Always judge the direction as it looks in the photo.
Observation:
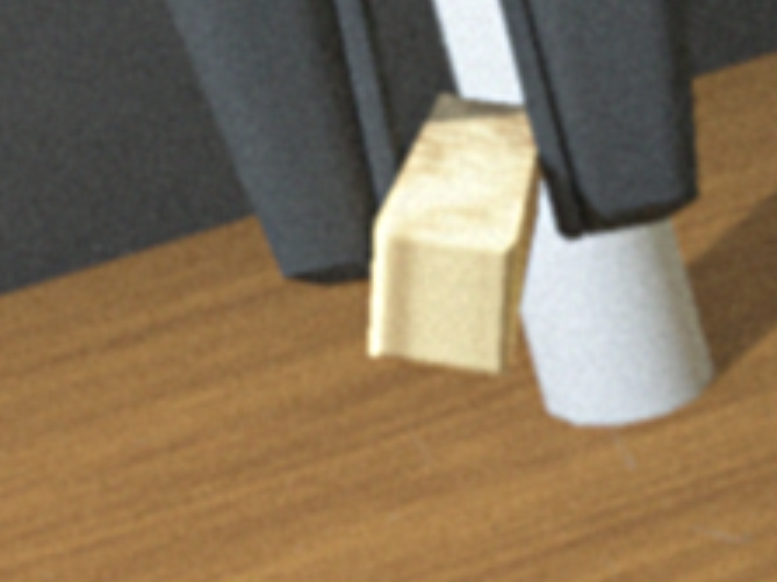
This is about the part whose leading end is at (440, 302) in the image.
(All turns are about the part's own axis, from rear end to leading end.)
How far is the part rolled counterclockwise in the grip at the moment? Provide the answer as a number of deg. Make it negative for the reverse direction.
-18
